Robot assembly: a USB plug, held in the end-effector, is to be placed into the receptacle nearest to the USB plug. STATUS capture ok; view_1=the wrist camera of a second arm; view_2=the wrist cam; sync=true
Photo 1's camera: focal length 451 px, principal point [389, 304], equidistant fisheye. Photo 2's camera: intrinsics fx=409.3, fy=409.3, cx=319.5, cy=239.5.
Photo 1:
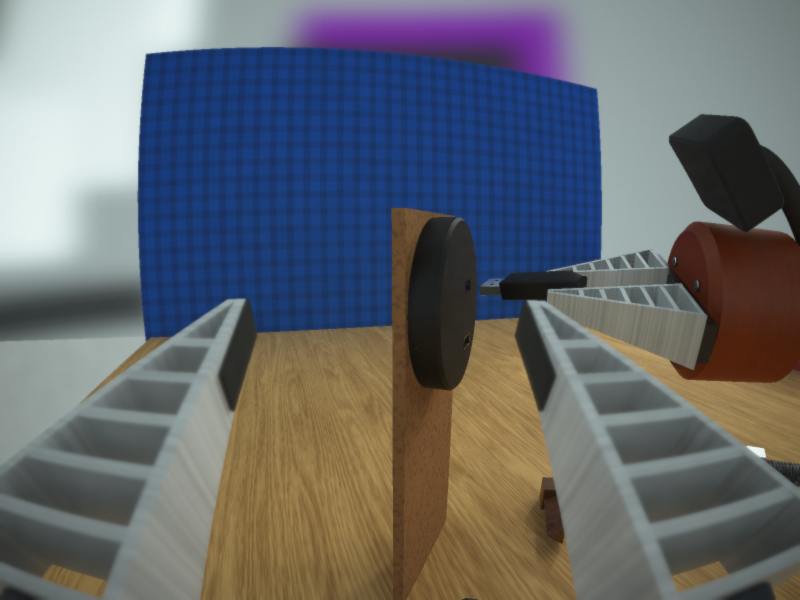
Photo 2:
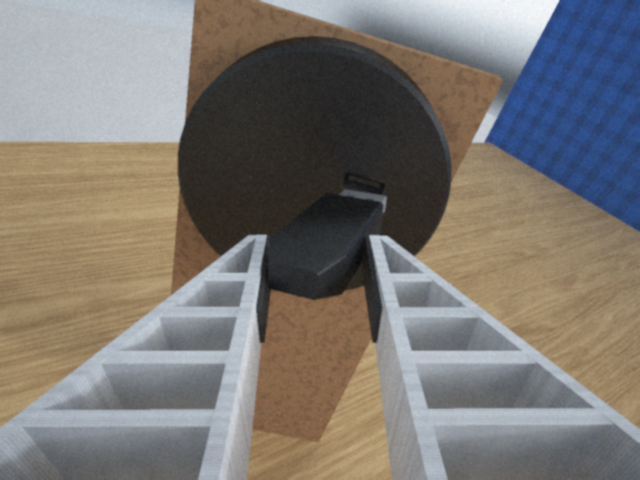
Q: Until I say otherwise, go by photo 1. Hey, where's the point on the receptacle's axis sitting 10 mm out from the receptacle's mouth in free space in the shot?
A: [487, 286]

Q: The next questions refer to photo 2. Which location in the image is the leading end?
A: [364, 200]

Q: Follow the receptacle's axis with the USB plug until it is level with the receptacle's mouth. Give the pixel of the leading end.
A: [363, 185]

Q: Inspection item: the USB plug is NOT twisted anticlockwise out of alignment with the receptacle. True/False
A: False

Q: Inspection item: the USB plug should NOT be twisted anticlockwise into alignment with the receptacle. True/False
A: True

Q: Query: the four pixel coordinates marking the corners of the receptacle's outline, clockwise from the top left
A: [345, 172], [386, 183], [380, 197], [341, 186]

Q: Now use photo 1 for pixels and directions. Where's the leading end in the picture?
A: [485, 286]

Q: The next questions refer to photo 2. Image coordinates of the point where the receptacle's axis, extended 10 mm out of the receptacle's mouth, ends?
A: [364, 201]

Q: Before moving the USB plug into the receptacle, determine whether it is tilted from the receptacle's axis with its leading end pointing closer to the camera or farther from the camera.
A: farther

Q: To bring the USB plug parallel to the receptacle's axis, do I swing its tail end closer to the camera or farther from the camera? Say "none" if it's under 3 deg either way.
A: farther

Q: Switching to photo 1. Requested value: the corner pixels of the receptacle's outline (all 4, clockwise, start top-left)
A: [465, 282], [470, 280], [470, 289], [465, 292]

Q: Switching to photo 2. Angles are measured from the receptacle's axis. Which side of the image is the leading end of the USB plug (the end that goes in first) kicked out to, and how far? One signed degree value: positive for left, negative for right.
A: -16°

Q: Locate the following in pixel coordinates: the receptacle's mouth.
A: [363, 185]

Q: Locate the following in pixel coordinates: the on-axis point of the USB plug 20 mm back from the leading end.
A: [343, 224]

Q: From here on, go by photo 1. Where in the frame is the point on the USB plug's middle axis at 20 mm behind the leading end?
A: [521, 285]

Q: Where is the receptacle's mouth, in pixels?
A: [467, 285]

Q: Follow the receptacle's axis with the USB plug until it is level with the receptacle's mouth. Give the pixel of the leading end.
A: [467, 286]

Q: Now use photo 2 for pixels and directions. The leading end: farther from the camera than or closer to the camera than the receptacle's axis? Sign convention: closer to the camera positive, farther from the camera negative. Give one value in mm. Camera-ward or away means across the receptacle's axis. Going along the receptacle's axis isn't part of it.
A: -0.1

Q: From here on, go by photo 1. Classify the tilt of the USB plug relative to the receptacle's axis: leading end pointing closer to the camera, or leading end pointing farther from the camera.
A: farther

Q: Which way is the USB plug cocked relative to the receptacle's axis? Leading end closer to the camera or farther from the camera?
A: farther
